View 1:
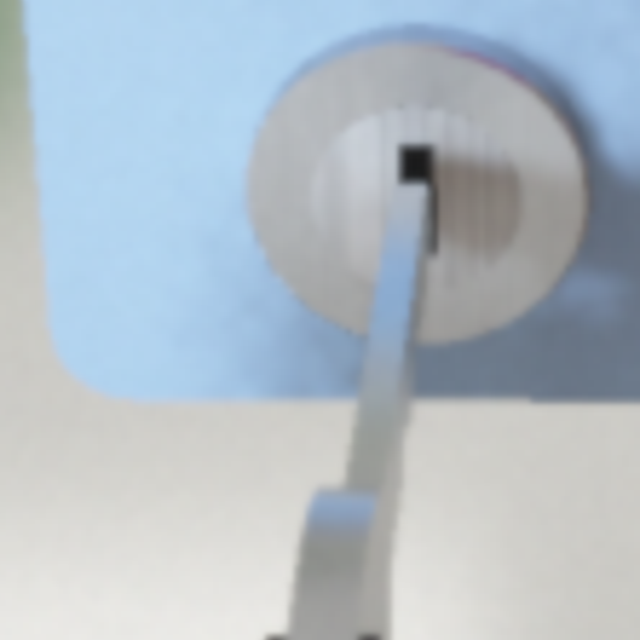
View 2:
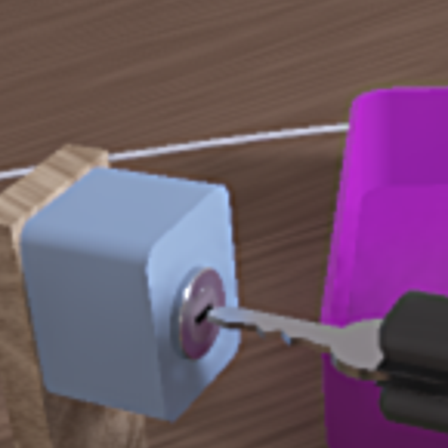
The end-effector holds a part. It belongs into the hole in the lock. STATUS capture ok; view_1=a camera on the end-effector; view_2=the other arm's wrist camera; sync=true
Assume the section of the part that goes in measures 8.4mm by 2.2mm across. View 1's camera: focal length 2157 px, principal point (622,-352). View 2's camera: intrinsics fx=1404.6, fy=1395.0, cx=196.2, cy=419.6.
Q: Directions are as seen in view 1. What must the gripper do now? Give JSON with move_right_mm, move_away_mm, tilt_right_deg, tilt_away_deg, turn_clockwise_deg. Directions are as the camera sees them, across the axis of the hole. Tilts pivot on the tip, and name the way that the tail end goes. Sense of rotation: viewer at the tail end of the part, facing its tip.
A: {"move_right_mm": 0.0, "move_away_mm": 0.0, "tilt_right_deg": 0, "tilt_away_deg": 0, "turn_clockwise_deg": 0}
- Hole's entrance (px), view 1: (417,200)
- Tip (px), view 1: (414,215)
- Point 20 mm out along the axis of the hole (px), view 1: (389,386)
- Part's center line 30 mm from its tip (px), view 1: (369,524)
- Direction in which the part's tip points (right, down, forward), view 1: [-0.01, -0.31, 0.95]
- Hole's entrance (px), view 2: (203,314)
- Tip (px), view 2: (209,315)
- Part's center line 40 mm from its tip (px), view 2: (360,345)
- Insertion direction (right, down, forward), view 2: [-0.88, -0.21, 0.43]
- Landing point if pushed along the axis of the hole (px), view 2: (203,314)
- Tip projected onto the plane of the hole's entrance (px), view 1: (416,200)
